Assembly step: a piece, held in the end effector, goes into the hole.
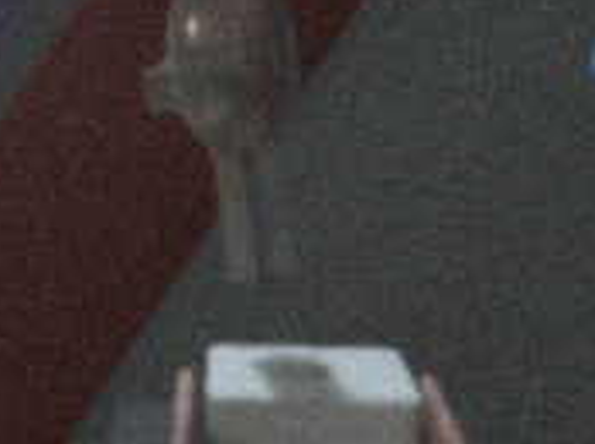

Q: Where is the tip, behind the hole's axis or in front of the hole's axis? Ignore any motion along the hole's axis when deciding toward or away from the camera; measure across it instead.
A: behind
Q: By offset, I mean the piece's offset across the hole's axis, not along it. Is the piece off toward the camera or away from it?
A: away
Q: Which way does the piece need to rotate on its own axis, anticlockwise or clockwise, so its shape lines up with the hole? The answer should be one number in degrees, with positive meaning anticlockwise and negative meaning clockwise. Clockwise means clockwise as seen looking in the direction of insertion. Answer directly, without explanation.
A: 12
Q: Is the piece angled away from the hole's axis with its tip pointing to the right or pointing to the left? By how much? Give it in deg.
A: 10° right
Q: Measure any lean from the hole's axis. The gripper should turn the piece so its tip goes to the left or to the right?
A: So the tip goes to the left.
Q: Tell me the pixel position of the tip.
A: (265, 278)
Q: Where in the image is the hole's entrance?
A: (308, 371)
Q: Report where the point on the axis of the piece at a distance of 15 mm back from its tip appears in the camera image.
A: (244, 130)
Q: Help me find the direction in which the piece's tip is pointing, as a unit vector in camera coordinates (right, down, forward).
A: [0.15, 0.97, 0.19]
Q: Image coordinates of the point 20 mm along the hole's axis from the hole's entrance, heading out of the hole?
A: (316, 157)
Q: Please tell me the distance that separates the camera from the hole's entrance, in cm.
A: 12.6 cm
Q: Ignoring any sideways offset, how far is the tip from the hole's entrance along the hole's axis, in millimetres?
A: 6.6 mm
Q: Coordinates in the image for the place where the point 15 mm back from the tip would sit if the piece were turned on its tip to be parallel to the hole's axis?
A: (269, 129)
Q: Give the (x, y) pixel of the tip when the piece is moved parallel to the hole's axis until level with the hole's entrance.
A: (263, 342)
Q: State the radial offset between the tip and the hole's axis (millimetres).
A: 11.8
